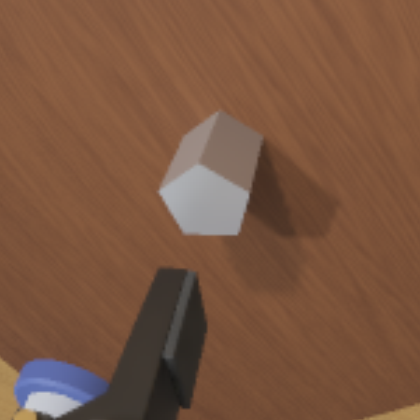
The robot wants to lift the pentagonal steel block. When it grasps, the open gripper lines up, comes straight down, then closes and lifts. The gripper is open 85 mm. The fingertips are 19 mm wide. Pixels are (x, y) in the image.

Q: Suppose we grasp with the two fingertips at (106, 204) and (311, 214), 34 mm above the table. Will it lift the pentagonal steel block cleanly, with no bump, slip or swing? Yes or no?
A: Yes
